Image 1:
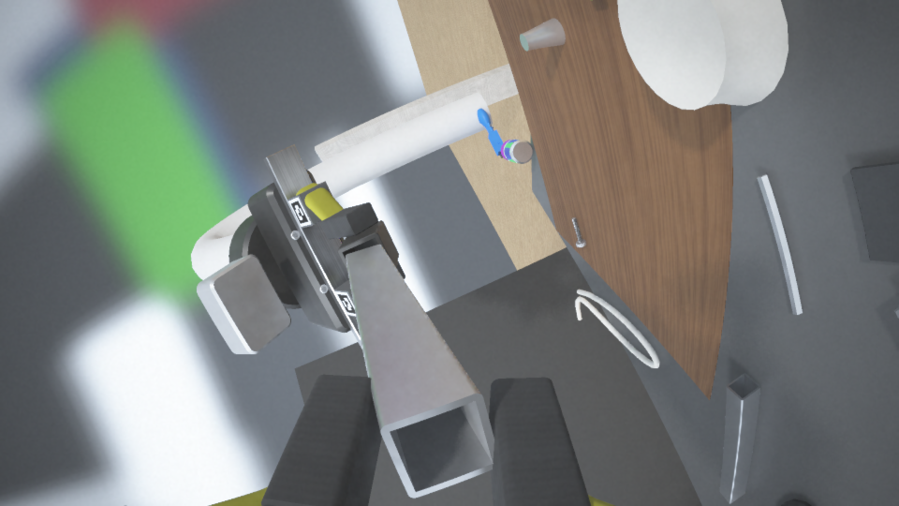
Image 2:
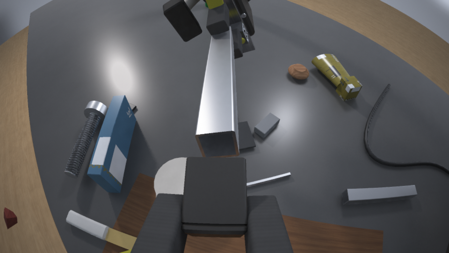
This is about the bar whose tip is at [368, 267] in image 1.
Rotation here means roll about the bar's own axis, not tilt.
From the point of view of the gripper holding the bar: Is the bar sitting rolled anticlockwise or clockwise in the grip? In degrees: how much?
Anticlockwise, 15 deg
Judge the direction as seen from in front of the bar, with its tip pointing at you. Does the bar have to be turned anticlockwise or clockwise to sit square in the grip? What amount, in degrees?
Anticlockwise, 15 deg
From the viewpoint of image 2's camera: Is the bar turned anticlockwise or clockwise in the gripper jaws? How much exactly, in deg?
Clockwise, 15 deg
